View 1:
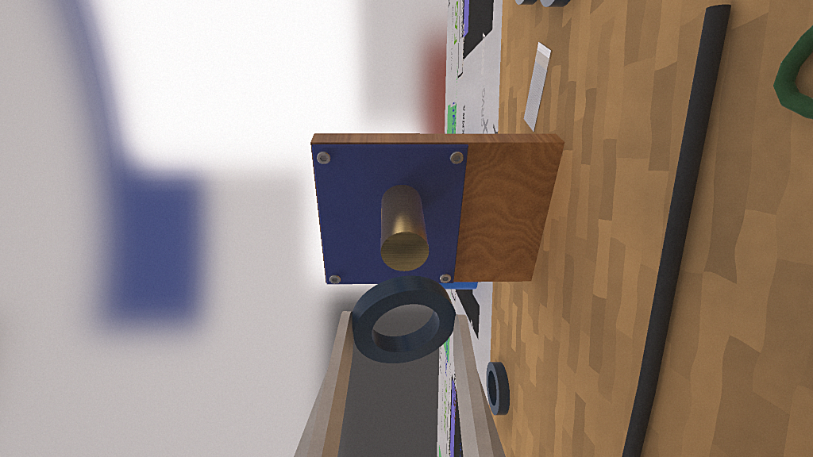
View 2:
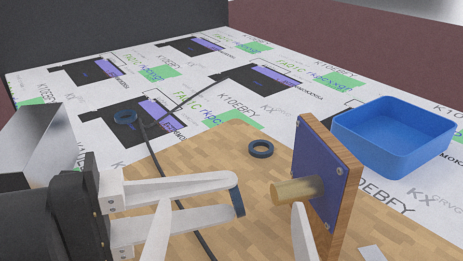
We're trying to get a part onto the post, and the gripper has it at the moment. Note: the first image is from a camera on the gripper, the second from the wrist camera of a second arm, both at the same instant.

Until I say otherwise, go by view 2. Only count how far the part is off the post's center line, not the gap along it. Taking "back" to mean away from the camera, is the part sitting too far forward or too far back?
too far back
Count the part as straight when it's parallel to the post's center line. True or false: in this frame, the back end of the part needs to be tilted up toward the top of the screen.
True
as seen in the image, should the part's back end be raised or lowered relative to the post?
it should be raised.
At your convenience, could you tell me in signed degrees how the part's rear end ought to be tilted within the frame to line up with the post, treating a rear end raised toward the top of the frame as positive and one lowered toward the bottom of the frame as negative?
+5°
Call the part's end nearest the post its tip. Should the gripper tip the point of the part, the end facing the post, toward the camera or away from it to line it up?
Away from it
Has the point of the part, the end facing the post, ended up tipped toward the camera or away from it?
Toward the camera
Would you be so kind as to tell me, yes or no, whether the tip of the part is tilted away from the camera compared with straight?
No
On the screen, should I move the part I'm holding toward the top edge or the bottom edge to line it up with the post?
bottom
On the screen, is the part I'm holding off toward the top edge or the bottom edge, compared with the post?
top
